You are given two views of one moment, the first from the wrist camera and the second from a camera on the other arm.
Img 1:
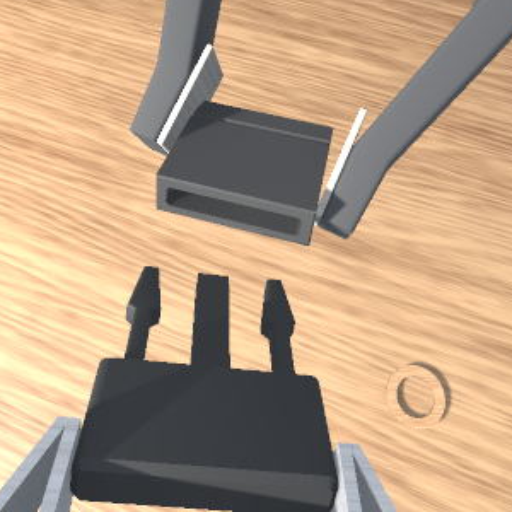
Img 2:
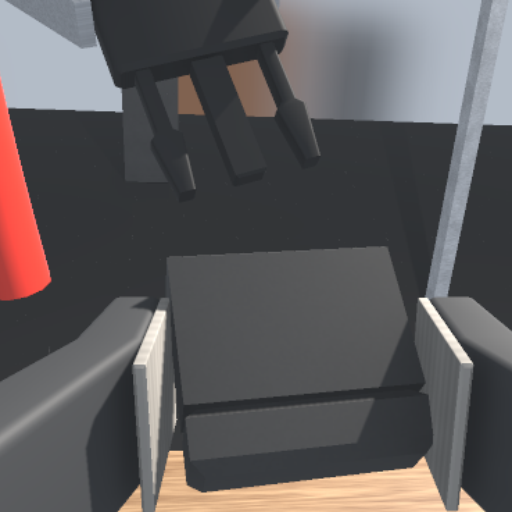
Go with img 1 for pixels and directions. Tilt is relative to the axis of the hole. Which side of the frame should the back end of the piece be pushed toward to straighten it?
Left

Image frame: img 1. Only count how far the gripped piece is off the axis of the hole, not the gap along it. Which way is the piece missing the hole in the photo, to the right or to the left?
It's missing it to the right.

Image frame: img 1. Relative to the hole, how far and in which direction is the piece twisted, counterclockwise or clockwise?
It's twisted 2° clockwise.

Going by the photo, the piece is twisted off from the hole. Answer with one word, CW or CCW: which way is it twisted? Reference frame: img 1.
CW

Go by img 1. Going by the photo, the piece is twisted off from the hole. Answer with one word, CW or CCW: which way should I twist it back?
CCW

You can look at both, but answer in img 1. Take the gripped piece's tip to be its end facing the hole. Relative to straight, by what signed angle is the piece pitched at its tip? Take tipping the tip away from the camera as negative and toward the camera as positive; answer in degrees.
-16°

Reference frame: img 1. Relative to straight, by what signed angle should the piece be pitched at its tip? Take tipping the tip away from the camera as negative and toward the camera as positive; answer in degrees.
+16°

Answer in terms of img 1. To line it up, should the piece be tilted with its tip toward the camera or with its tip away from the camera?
Tilt it 16° with its tip toward the camera.
